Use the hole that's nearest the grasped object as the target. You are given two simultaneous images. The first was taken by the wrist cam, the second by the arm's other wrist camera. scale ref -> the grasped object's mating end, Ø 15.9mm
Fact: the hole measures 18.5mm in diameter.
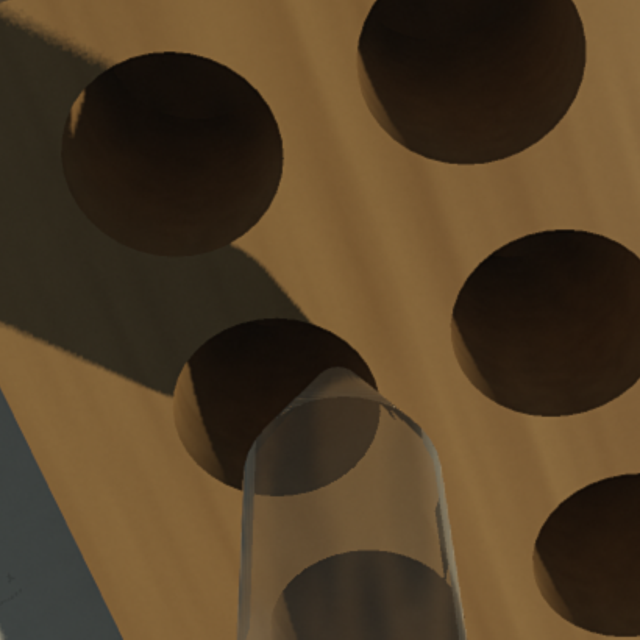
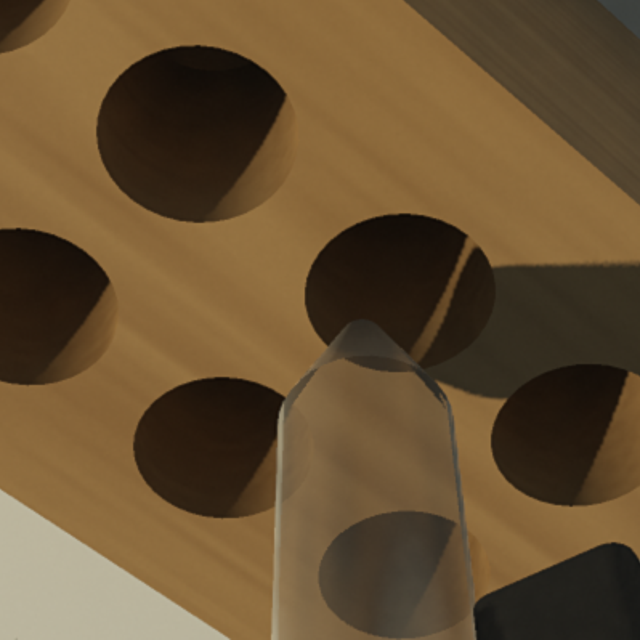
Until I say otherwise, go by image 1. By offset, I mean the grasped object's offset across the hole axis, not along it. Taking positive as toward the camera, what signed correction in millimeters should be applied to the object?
-2.4 mm

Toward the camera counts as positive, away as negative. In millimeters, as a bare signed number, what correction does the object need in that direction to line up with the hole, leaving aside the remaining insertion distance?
-2.4

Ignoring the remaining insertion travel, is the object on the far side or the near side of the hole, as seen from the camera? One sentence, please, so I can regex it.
It is on the near side.

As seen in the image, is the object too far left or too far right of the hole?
Too far right
